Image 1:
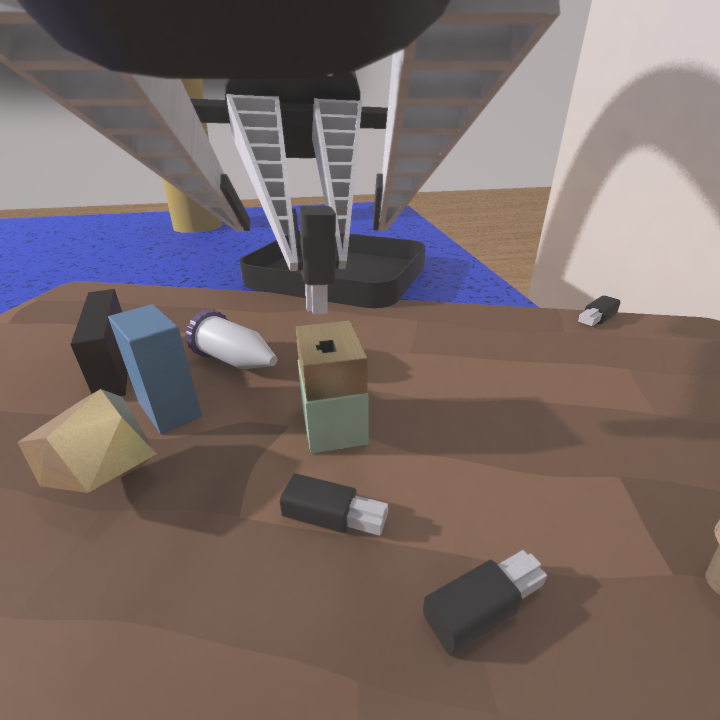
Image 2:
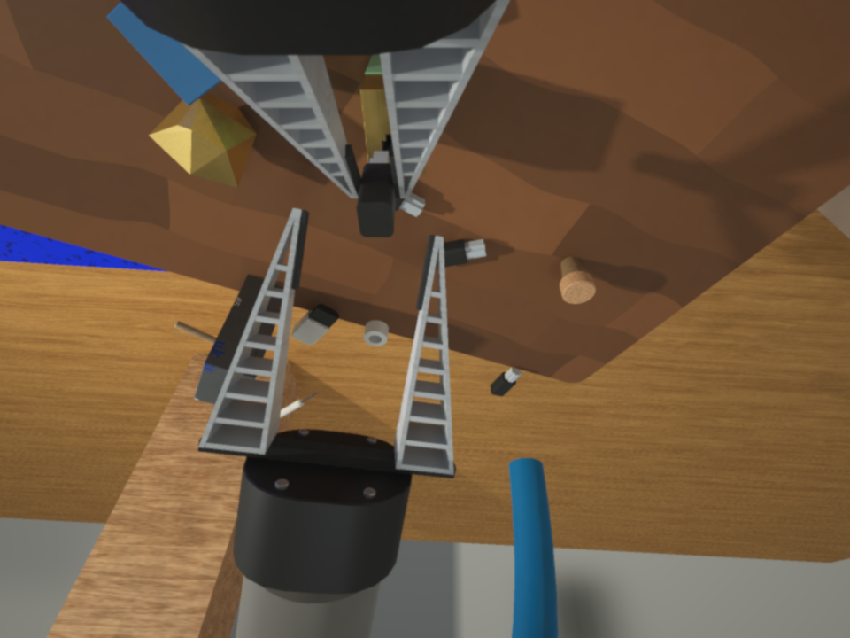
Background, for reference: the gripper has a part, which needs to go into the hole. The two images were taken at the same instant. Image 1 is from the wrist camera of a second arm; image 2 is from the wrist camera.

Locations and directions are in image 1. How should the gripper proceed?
Tilt the part's back end 2.9 degrees to the left, pivoting on its tip. Shift the part 3.4 mm to the right and 1.0 mm nearer to the camera. Then guide it straight in.
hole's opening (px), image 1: (327,346)
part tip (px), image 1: (318,308)
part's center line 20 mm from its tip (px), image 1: (317,267)
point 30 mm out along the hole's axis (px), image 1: (324,289)
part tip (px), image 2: (382,162)
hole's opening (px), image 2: (393,146)
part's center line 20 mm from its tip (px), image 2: (379,186)
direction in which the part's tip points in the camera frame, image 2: [-0.01, -0.76, 0.65]
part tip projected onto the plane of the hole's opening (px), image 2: (386,143)
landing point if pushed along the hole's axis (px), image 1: (320,345)

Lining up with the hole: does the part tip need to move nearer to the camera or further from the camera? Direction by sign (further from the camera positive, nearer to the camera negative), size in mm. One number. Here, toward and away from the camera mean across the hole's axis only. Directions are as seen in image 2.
+0.5

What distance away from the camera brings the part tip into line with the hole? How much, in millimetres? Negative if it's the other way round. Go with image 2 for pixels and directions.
+0.5

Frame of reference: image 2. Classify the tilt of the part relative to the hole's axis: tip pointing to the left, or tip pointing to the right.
left
